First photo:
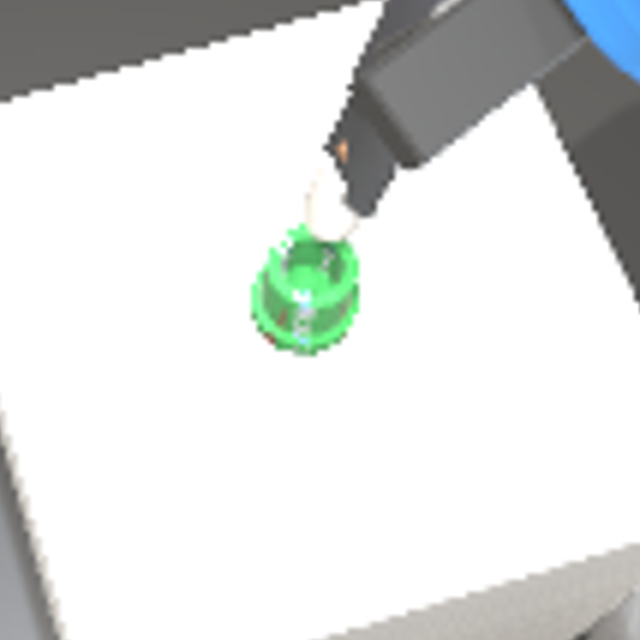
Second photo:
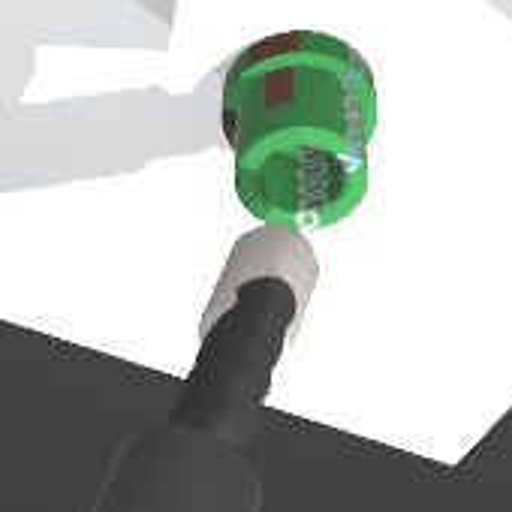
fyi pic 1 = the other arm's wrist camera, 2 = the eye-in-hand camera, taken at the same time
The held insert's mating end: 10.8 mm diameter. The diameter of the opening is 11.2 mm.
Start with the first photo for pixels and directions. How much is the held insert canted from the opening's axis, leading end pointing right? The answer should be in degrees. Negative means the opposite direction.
-8
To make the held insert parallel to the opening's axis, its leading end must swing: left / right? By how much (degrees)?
Right, 8 degrees
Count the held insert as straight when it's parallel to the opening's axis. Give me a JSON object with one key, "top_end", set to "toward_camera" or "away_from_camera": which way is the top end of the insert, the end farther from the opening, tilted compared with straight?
{"top_end": "away_from_camera"}
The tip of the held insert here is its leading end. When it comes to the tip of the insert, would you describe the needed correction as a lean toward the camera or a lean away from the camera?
Away
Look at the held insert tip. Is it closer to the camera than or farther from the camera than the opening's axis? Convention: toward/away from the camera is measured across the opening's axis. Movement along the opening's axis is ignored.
Farther
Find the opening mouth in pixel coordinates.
[312, 263]
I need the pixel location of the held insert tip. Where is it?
[326, 222]
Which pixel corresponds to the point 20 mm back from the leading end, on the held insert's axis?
[363, 151]
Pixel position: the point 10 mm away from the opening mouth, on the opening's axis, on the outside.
[318, 239]
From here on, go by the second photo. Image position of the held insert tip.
[279, 250]
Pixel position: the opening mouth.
[301, 182]
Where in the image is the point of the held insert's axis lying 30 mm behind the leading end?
[205, 436]
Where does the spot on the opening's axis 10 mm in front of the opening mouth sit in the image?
[302, 234]
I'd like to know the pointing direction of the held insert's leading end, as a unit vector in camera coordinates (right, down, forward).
[0.35, -0.64, 0.69]
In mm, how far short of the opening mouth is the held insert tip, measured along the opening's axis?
11.6 mm
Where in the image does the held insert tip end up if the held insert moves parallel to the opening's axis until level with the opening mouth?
[279, 188]
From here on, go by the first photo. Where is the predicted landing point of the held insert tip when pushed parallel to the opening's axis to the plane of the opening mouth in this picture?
[319, 251]
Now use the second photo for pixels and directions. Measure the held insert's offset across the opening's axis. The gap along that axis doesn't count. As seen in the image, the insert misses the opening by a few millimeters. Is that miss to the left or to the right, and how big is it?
To the left, 2.8 mm
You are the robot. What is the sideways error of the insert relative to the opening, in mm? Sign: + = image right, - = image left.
-2.8 mm
